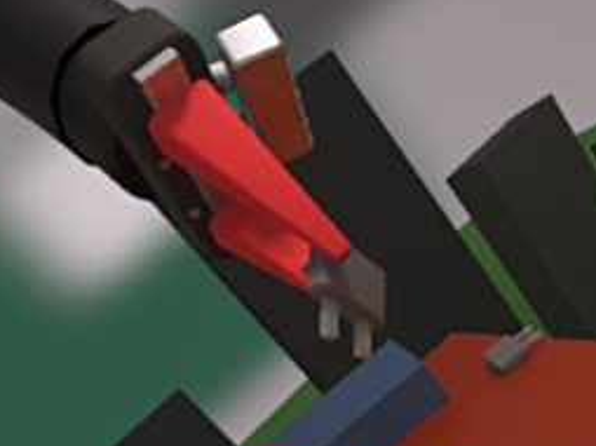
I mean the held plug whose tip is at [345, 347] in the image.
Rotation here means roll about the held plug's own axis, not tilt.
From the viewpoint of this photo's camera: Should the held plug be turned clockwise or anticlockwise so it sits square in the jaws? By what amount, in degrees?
Clockwise, 29°
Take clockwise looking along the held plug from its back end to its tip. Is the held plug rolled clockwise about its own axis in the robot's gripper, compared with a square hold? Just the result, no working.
Yes
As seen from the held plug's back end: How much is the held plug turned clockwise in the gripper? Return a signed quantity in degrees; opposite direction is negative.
+29
